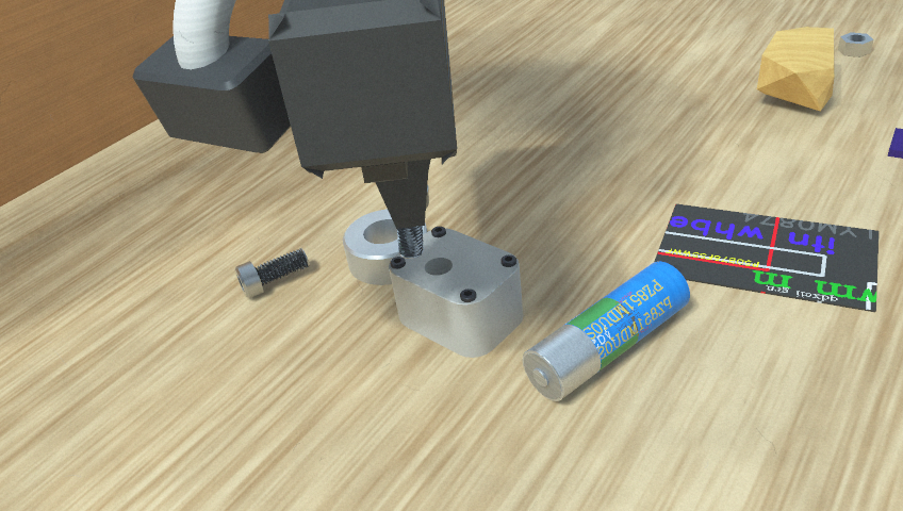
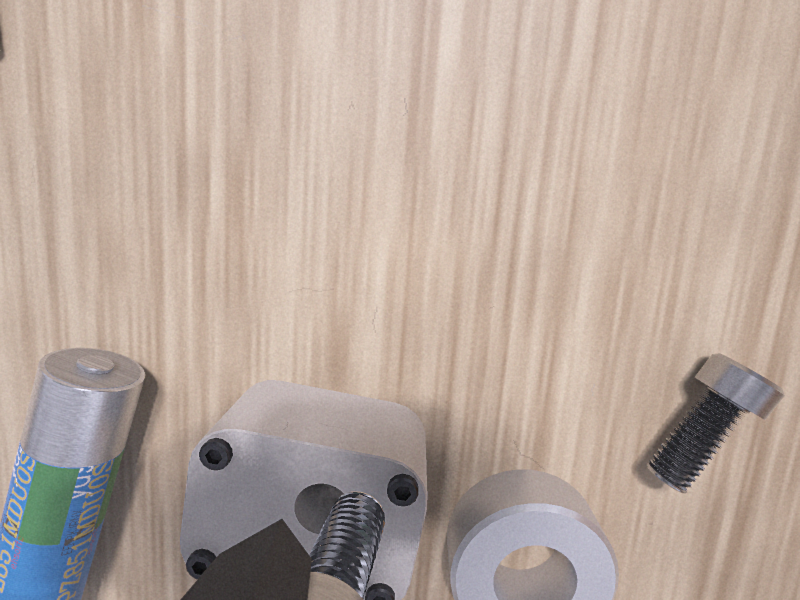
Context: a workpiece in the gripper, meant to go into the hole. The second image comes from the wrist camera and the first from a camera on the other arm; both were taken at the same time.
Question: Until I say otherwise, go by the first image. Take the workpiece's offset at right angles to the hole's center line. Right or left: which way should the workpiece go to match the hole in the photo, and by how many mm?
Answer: Right, 9.6 mm
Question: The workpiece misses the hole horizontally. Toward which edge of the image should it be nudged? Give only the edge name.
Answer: right
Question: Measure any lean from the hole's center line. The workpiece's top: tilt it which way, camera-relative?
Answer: Away from the camera.
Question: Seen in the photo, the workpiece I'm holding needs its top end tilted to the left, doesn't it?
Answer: Yes
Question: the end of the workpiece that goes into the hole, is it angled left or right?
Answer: left
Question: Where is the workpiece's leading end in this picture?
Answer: (411, 251)
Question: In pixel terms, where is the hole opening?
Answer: (438, 266)
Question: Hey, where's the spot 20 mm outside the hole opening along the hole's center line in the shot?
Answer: (431, 224)
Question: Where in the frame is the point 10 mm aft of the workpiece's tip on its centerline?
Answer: (409, 231)
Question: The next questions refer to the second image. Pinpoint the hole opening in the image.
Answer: (322, 509)
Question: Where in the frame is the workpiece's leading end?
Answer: (358, 514)
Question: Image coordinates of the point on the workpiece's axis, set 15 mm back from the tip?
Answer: (335, 576)
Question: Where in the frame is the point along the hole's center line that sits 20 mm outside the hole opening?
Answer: (298, 586)
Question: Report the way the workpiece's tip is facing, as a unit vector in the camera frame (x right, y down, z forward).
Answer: [0.15, -0.19, 0.97]
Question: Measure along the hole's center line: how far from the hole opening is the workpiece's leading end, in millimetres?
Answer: 8.6 mm
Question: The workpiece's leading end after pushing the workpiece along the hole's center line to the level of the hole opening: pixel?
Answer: (364, 487)
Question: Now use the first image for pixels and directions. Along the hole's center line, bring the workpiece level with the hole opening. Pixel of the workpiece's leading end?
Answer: (414, 268)
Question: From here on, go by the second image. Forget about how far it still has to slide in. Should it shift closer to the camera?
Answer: No
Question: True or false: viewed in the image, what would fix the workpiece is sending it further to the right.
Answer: False
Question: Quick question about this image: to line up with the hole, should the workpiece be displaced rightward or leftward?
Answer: It should be displaced leftward.
